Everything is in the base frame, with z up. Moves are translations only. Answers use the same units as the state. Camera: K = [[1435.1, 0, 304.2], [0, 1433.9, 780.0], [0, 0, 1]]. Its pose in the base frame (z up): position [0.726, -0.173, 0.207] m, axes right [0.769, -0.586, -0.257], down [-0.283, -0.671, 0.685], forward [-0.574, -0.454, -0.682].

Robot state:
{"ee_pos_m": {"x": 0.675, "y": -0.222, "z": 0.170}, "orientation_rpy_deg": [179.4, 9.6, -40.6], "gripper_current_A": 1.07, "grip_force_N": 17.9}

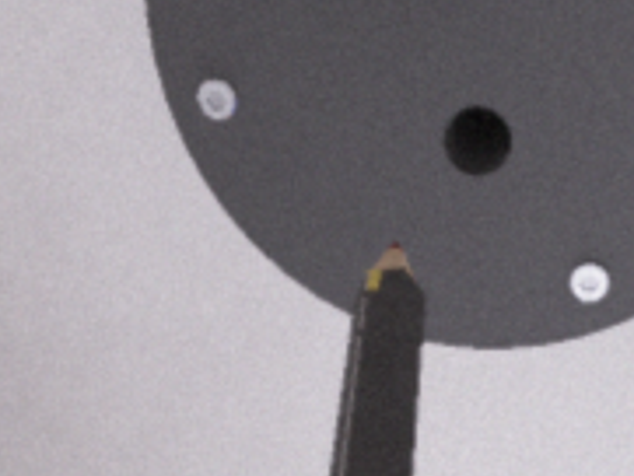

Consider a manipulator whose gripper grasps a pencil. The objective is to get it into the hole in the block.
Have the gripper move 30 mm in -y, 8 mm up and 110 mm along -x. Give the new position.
{"x": 0.565, "y": -0.252, "z": 0.178}
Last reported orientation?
[179.4, 9.6, -40.6]
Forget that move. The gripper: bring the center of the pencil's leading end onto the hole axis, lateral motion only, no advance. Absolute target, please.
{"x": 0.679, "y": -0.224, "z": 0.170}
